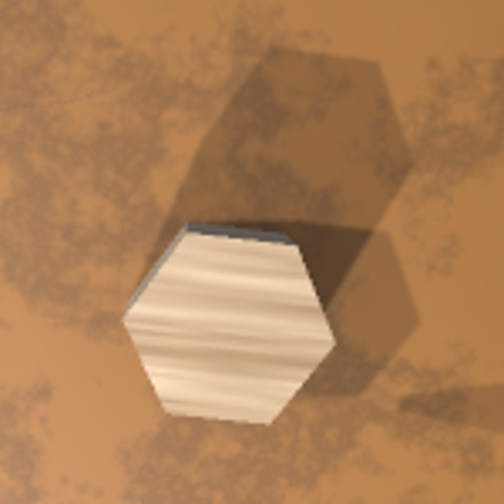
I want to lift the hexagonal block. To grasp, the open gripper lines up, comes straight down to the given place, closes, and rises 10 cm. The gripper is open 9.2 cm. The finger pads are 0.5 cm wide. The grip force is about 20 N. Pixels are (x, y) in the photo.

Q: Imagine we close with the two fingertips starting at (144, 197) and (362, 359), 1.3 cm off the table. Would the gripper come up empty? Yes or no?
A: No
